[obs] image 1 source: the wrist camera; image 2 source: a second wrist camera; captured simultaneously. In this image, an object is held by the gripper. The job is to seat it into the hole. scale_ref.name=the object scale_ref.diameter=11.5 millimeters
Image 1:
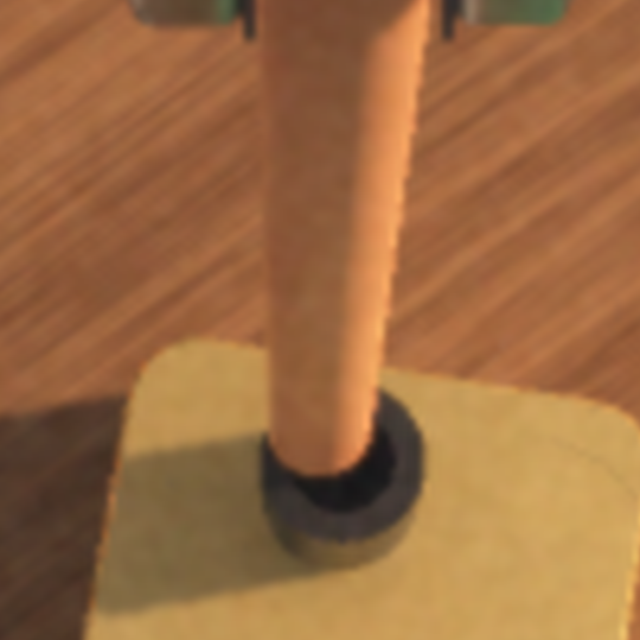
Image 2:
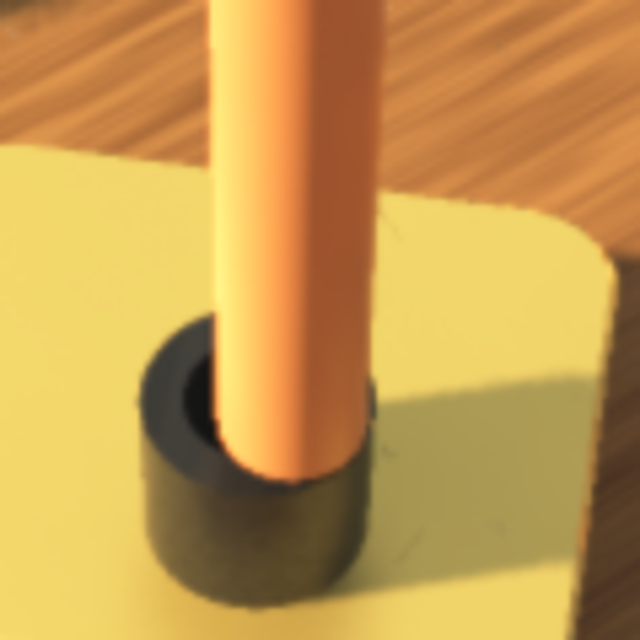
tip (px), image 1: (318, 425)
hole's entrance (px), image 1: (342, 461)
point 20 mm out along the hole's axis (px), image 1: (346, 414)
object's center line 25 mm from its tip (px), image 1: (322, 351)
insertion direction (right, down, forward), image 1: [0.05, 0.08, 1.00]
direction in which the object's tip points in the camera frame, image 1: [0.04, 0.12, 0.99]
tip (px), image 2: (293, 418)
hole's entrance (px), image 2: (257, 398)
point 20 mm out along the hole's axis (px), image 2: (260, 235)
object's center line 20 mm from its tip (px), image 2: (295, 261)
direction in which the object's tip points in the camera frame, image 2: [0.04, 0.58, 0.81]
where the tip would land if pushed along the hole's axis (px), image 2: (292, 435)
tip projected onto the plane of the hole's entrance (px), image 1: (318, 430)
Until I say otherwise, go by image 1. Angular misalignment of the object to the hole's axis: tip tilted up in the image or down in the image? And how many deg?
2.2° down
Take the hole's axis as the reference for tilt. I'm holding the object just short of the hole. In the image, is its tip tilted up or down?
Down
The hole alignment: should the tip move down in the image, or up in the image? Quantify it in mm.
3.6 mm down
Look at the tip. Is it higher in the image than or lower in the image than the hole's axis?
higher
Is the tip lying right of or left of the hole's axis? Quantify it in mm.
2.7 mm left
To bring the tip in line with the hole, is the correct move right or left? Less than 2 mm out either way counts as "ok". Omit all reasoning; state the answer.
right
